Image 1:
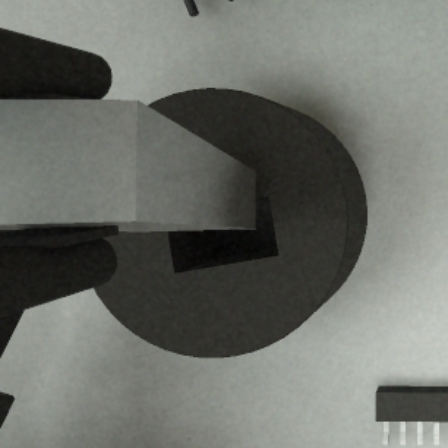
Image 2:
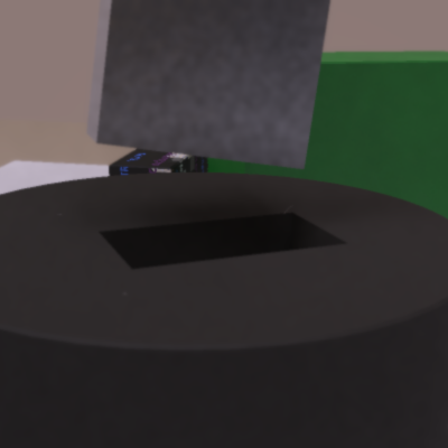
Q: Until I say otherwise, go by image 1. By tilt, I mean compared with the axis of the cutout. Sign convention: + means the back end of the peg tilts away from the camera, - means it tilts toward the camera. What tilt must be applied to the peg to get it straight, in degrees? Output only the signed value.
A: +10
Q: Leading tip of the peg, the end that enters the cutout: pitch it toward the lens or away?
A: Toward the lens
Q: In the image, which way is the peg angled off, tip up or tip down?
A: Tip down
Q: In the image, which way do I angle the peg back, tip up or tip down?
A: Tip up
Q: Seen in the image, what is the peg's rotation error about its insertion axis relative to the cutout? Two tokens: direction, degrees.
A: clockwise 8
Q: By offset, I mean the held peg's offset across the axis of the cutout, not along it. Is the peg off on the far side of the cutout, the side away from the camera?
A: Yes
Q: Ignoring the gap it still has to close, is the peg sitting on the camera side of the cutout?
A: No
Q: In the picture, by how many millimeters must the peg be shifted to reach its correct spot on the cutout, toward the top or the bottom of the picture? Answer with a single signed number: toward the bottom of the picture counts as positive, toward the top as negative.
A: +14 mm
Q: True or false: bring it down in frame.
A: True
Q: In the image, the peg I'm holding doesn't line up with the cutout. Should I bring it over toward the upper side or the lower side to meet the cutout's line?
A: lower
